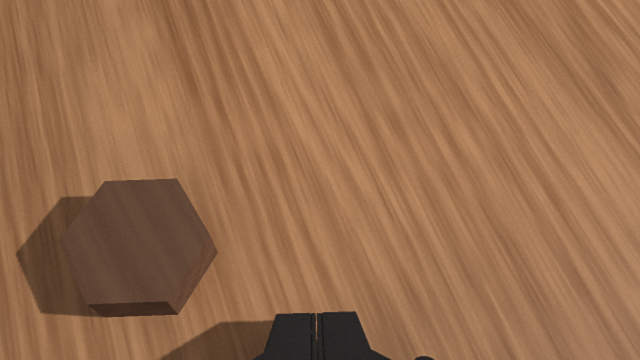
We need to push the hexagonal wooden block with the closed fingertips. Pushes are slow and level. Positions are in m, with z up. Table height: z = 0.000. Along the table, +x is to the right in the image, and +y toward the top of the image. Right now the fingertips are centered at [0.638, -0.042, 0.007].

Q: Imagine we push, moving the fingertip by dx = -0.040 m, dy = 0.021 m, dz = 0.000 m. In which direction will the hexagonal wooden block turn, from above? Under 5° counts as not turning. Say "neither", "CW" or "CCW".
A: neither

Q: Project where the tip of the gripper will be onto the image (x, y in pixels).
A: [166, 259]

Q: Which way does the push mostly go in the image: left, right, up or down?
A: left

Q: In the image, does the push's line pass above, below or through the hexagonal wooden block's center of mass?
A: Through it
